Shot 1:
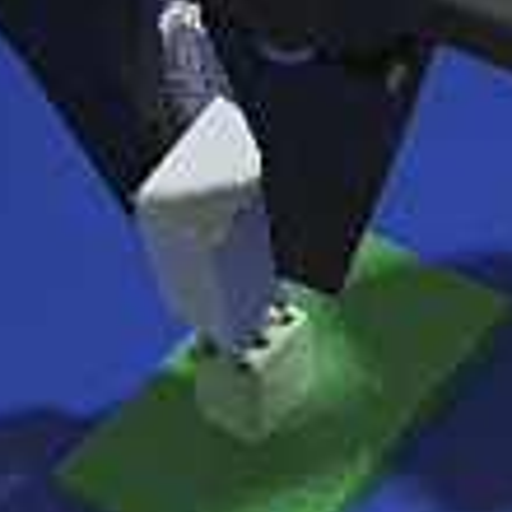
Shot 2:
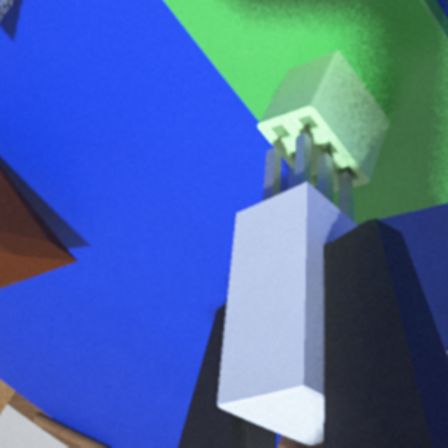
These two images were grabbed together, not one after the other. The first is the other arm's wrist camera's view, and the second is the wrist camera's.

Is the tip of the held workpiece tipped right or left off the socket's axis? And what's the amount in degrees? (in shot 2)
Left, 17.3°
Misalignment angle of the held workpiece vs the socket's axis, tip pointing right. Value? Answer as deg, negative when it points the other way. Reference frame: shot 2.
-17.3
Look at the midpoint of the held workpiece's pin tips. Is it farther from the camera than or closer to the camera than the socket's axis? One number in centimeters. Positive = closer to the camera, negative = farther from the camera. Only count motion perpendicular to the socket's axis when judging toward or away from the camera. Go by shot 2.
-0.01
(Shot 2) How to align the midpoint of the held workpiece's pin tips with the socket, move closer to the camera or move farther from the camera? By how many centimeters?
Closer, 0.01 cm
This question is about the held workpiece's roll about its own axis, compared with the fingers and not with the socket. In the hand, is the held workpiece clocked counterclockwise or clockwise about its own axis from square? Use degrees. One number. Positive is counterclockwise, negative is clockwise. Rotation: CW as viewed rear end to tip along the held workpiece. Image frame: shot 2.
-11.5
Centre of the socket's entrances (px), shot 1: [247, 333]
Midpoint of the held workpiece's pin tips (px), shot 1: [244, 324]
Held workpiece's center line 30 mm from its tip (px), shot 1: [221, 207]
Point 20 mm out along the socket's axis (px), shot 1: [225, 223]
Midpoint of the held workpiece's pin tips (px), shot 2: [310, 164]
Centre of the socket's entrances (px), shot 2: [313, 154]
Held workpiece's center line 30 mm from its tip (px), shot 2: [307, 358]
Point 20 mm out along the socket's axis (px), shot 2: [264, 261]
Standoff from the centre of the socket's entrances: 0.20 cm
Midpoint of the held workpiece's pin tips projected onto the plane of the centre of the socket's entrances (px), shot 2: [314, 155]
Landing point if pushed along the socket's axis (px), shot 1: [246, 334]
